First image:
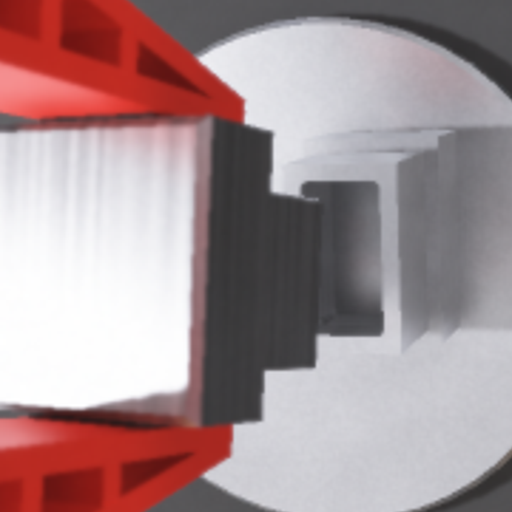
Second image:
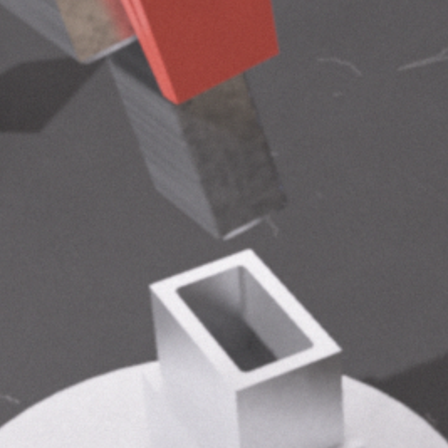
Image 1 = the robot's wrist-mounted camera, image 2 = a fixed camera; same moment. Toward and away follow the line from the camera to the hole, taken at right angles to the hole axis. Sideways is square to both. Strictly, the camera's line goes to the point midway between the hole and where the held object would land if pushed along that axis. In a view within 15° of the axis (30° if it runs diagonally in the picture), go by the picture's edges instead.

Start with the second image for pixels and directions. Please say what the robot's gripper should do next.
Swing the grasped rectangular piece's back end 13° to the right and 7° nearer to the camera, pivoting on its tip. Shift the grasped rectangular piece 0.001 m to the right and 0.001 m further from the camera. Then slide it straight in.
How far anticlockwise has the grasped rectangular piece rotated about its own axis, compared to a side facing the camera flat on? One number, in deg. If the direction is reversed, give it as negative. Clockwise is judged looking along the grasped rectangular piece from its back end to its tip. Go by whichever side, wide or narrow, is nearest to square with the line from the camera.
16
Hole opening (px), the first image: [341, 259]
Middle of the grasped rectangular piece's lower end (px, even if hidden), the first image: [285, 284]
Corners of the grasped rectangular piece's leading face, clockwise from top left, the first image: [257, 207], [320, 207], [314, 362], [251, 359]
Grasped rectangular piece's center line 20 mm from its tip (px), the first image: [201, 277]
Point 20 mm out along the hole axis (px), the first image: [295, 285]
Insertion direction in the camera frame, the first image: [0.39, -0.18, 0.90]
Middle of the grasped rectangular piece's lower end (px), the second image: [222, 202]
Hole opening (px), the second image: [242, 317]
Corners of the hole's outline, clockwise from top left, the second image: [172, 289], [242, 263], [317, 346], [242, 375]
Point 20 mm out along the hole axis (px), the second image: [233, 192]
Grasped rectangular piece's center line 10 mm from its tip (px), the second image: [198, 134]
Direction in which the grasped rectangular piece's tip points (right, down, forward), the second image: [0.31, 0.81, 0.49]
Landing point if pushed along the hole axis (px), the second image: [232, 320]
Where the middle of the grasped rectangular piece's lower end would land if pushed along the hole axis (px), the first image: [330, 259]
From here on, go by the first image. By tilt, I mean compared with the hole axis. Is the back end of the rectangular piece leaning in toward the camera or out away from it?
away
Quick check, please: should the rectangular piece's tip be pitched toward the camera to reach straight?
No
